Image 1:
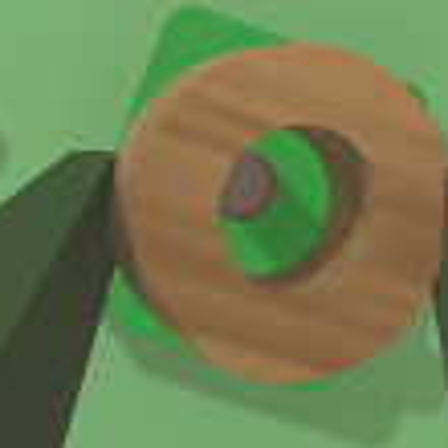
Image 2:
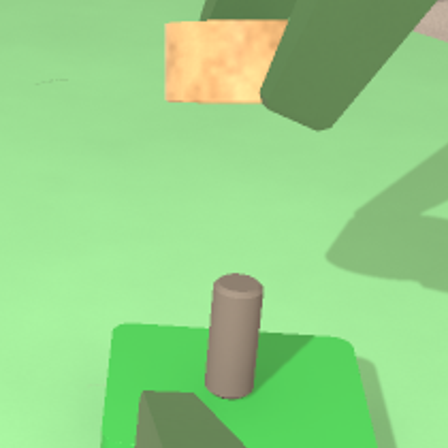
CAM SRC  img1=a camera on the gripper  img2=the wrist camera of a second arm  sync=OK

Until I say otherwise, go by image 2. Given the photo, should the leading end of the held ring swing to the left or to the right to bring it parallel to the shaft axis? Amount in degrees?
Left, 5.1°

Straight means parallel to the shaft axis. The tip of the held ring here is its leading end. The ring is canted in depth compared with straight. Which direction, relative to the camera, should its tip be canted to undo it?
Away from the camera

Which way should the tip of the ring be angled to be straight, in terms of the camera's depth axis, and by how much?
Away from the camera, 17.3°

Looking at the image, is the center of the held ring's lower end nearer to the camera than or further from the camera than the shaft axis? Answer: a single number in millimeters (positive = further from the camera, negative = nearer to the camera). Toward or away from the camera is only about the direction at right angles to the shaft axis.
2.9

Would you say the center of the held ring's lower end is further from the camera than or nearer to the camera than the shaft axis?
Further
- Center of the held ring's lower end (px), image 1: (258, 198)
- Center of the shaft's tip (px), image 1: (240, 186)
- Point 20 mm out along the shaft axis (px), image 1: (232, 190)
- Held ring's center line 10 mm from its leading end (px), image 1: (290, 206)
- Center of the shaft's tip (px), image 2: (238, 282)
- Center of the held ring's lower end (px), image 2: (251, 101)
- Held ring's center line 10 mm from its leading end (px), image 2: (251, 41)
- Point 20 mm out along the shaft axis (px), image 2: (249, 177)
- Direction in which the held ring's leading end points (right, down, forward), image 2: [0.00, 1.00, 0.09]
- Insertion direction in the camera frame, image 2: [-0.06, 0.92, 0.39]
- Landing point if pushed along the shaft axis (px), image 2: (234, 274)
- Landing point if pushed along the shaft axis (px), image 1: (264, 189)

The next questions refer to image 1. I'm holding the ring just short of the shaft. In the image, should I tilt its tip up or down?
Down

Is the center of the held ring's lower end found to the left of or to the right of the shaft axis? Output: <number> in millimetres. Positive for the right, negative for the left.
3.0
